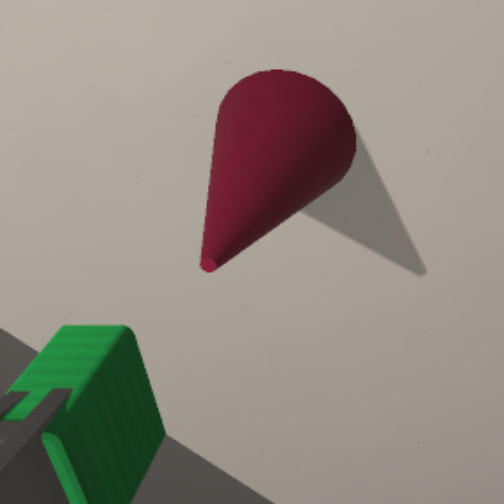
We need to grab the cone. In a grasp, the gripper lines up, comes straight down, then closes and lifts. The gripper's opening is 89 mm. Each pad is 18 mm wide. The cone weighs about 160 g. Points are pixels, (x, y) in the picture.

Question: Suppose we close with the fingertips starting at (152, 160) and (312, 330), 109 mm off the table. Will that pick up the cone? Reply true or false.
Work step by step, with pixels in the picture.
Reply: Way in: clear.
The fingers overlap it by 10 mm from their tips.
Width at the pads: 11 mm
Once gripped, the pads press on it about 15° from head-on.
Weight: about 160 g
Center of mass: (270, 163), 2 mm horizontally from the middle of where it's gripped
The pads can hold that.
Answer: true
